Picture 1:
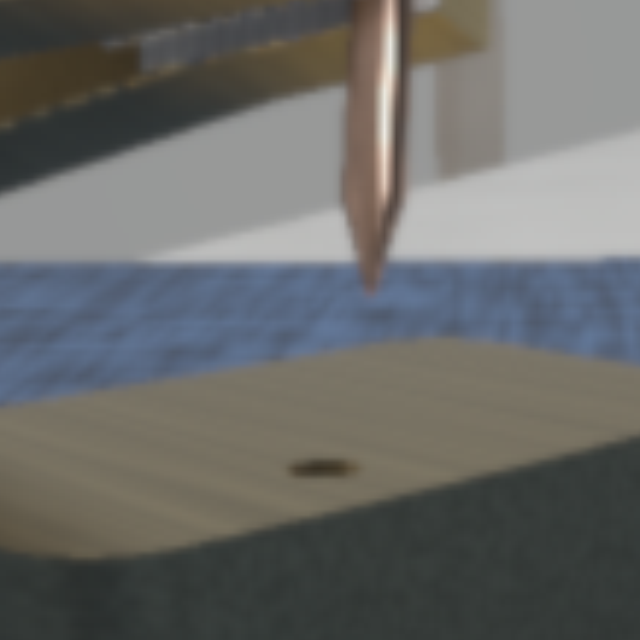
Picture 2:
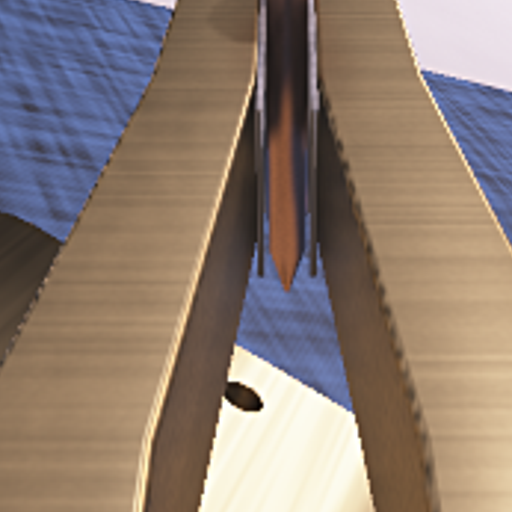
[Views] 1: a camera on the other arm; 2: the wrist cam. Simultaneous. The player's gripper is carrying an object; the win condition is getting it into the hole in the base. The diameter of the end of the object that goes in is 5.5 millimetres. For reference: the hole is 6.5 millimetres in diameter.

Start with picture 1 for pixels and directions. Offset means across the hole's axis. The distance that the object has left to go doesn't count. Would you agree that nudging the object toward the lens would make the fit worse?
Yes
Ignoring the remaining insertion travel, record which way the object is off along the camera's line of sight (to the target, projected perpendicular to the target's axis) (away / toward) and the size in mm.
Toward, 2.6 mm
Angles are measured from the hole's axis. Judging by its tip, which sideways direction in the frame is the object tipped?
Left
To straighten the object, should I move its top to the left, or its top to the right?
Top to the left
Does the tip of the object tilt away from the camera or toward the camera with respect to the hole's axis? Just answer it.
Toward
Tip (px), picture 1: (369, 293)
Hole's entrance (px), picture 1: (323, 469)
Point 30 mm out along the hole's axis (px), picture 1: (313, 117)
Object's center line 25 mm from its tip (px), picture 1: (380, 20)
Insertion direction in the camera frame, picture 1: [0.02, 1.00, 0.05]
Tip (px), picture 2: (287, 289)
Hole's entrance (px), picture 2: (242, 397)
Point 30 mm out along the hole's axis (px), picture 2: (332, 223)
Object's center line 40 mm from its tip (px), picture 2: (287, 50)
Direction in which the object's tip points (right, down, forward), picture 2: [0.00, 0.90, 0.44]
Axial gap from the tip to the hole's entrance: 15.5 mm
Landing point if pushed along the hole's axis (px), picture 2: (242, 375)
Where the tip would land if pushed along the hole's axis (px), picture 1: (374, 475)
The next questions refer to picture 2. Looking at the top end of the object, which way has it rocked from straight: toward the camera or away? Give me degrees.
Toward the camera, 18°
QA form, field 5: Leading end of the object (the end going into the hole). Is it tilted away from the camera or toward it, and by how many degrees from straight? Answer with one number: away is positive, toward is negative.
18°
